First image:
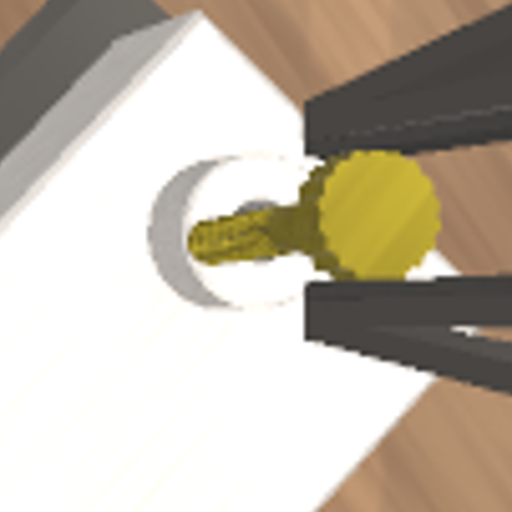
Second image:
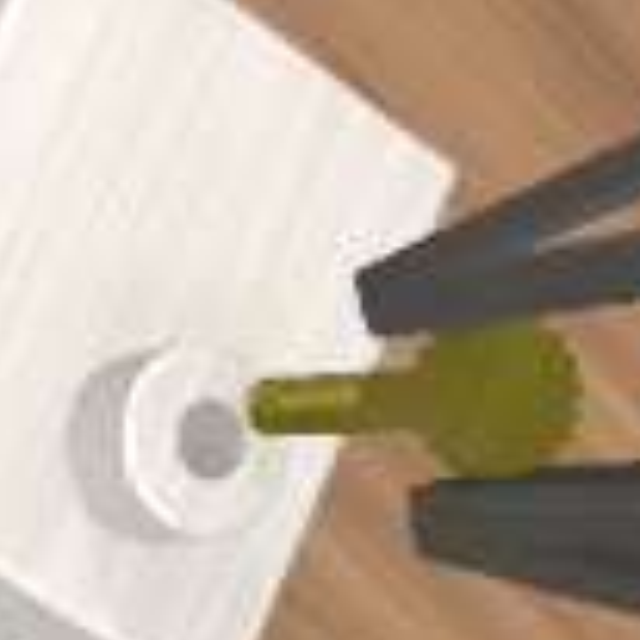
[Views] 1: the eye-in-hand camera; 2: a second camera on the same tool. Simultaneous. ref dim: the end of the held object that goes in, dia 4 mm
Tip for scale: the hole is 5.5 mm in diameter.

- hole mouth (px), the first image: (260, 230)
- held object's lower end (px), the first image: (207, 242)
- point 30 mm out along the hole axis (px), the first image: (476, 211)
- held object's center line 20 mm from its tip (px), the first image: (351, 219)
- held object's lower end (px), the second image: (268, 407)
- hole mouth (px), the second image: (211, 439)
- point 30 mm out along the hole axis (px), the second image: (558, 395)
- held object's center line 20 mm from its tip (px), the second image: (474, 396)
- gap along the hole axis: 0 mm
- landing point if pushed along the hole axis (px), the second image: (263, 407)
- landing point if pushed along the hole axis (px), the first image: (205, 242)

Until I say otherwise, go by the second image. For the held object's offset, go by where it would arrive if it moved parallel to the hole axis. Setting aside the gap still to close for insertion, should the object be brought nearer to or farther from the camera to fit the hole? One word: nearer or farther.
nearer

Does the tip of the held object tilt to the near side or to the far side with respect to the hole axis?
far side

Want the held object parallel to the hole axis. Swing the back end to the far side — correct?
yes

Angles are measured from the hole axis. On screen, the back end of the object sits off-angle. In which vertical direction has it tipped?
Down
